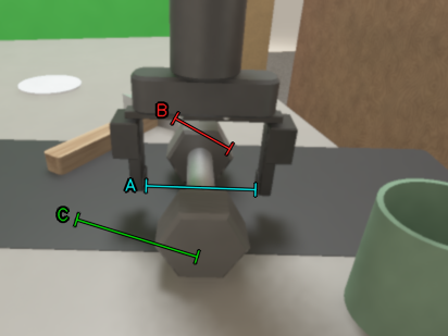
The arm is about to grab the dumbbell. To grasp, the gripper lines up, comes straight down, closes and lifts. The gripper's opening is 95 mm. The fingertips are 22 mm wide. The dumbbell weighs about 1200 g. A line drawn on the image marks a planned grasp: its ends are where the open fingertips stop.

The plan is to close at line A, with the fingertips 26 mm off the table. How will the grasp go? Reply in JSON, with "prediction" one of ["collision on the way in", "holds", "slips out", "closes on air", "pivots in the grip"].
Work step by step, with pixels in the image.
Open fingertips: (146, 185) and (255, 189)
Way in: clear.
The fingers overlap it by 14 mm from their tips.
Width at the pads: 24 mm
Once gripped, the pads press on it head-on.
Weight: about 1200 g
Center of mass: (200, 185), 0 mm horizontally from the middle of where it's gripped
The pads can hold that.
Answer: {"prediction": "holds"}
